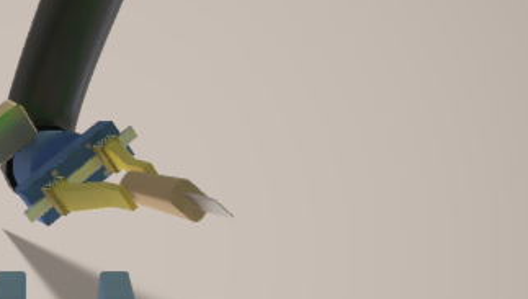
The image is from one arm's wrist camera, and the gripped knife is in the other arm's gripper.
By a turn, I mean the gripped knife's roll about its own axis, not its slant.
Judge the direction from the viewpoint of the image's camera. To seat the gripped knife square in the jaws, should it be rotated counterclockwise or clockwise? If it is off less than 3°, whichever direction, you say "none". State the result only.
clockwise

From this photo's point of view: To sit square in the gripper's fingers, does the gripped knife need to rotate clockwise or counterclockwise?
clockwise

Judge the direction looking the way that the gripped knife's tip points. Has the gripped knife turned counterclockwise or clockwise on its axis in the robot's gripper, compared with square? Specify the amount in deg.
15.0° clockwise
